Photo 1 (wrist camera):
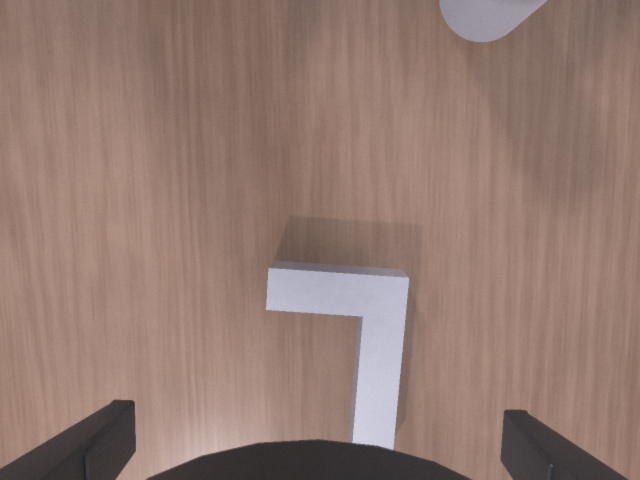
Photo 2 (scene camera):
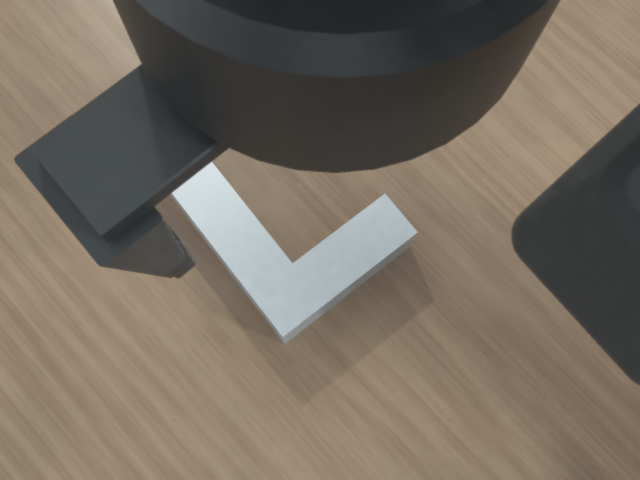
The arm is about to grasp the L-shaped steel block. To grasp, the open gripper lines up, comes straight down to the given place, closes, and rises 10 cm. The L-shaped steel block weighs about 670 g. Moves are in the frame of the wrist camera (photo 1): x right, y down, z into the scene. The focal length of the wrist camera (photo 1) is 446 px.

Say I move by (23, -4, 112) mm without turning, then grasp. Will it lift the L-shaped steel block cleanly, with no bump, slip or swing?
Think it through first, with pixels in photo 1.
Open fingertips: (260, 334) and (460, 339)
Their height above the table: 10 mm
Way in: clear.
The fingers overlap it by 14 mm from their tips.
Width at the pads: 21 mm
Once gripped, the pads press on it head-on.
Weight: about 670 g
Center of mass: (357, 344), 12 mm horizontally from the middle of where it's gripped
The pads can hold that.
Answer: Yes

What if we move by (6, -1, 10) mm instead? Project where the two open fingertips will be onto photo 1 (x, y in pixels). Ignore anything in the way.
(166, 410) and (507, 419)

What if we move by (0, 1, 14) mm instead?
(153, 412) and (484, 420)

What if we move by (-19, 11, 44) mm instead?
(135, 408) and (409, 415)
